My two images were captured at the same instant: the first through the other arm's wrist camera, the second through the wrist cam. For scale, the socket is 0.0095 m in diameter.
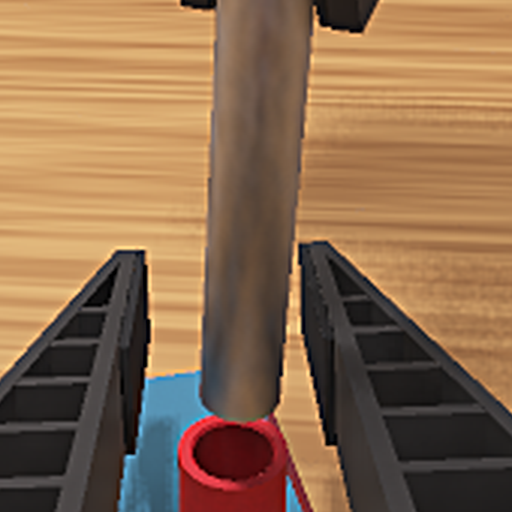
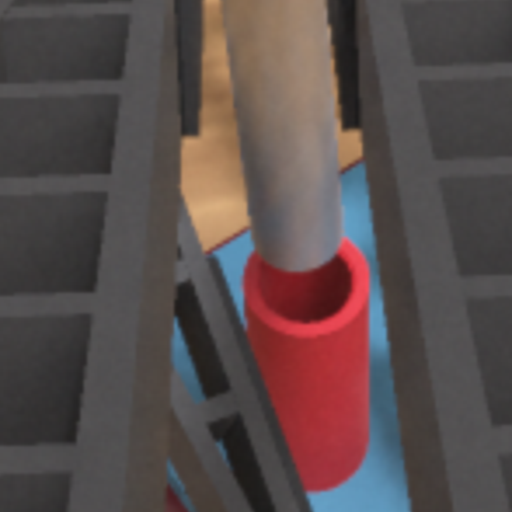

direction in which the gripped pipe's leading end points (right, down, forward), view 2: [0.08, 0.72, 0.69]
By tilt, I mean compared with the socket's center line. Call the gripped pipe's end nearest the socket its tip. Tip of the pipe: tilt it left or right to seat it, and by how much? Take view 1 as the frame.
Right by 2°
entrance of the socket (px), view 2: (306, 279)
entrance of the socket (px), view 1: (233, 449)
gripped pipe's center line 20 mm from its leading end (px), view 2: (284, 109)
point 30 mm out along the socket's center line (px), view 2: (301, 101)
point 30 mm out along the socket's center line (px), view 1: (235, 239)
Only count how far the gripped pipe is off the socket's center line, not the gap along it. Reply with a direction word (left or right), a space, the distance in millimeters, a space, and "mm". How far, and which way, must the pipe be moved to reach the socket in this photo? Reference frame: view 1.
left 0.7 mm
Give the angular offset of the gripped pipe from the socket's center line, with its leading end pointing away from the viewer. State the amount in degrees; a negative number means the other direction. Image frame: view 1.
1
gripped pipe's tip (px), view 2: (297, 230)
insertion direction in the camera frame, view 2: [0.03, 0.73, 0.69]
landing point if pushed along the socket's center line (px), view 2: (298, 279)
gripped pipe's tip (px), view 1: (239, 394)
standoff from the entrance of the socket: 8.8 mm
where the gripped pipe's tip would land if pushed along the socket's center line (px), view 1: (238, 451)
